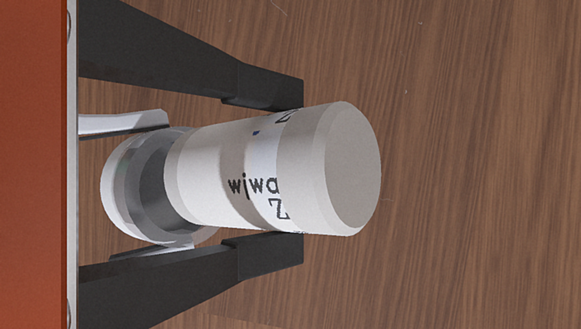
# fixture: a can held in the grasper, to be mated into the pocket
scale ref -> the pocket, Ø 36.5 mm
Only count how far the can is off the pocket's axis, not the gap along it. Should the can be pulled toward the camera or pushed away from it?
pushed

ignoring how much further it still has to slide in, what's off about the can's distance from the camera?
it's too close

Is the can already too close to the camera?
Yes

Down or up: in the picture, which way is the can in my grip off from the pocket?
up

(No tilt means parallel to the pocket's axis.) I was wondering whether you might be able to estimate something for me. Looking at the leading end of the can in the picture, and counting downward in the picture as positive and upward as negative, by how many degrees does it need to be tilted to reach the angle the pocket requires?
-3°

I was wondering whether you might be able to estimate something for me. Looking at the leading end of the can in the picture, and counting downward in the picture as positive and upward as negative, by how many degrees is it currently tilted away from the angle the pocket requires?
+3°

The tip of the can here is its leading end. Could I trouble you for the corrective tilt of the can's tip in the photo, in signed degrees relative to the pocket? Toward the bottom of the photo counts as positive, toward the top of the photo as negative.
-3°

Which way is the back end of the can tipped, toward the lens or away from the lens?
Away from the lens
